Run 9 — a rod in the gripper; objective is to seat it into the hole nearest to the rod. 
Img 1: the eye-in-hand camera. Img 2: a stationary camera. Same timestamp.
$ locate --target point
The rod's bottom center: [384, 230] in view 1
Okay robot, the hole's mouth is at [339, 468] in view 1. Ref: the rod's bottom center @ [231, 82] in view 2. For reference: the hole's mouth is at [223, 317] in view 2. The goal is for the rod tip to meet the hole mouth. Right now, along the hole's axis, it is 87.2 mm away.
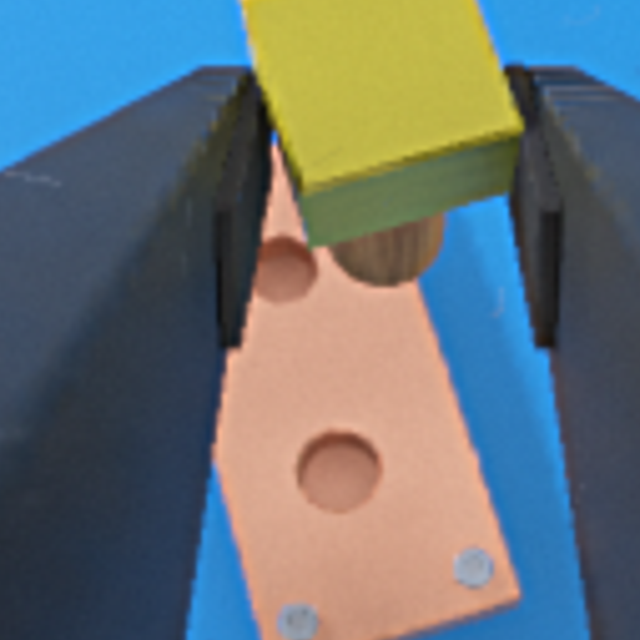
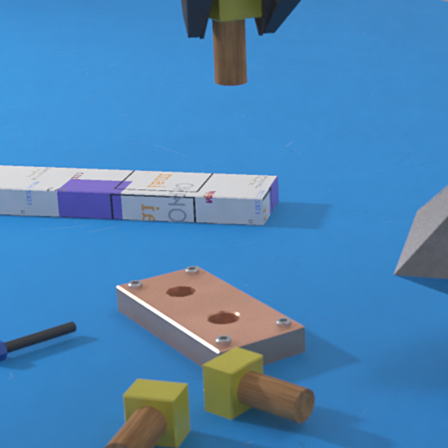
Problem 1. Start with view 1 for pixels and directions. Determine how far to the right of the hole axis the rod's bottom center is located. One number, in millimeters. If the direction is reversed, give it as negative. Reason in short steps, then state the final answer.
Bottom at [384, 230], hole at [339, 468]
Gap along the axis ≈ 87.2 mm
Pushed straight in, it lands at [385, 459]
Its miss has a component of 45.5 px to the right
Scale that way ≈ 7.01 px/mm
Offset = 45.5 / 7.01 = 6.5 mm
Final answer: 6.5
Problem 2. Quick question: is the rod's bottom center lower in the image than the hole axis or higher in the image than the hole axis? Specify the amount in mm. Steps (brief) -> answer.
Bottom at [384, 230], hole at [339, 468]
Gap along the axis ≈ 87.2 mm
Pushed straight in, it lands at [385, 459]
Its miss has a component of 9.2 px toward the top of the picture
Scale that way ≈ 6.94 px/mm
Offset = 9.2 / 6.94 = 1.3 mm
Final answer: Higher, 1.3 mm
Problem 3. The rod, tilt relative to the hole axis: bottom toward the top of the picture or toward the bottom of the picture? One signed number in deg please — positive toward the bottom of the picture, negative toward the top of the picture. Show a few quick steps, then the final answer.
Bottom at [384, 230]
30 mm back along its center line: [380, 91]
If it were straight, that would be at [383, 80]
The difference has a component of 10.4 px toward the bottom of the picture
At about 11.82 px/mm, that's 10.4 / 11.82 = 0.9 mm
Its top leans asin(0.9 / 30) = 2° that way, so its bottom points toward the top of the picture
Final answer: -2
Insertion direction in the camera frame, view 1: [0.00, 0.42, 0.91]
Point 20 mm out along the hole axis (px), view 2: [221, 266]
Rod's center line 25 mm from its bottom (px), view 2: [228, 9]
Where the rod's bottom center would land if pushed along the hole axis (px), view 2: [239, 313]
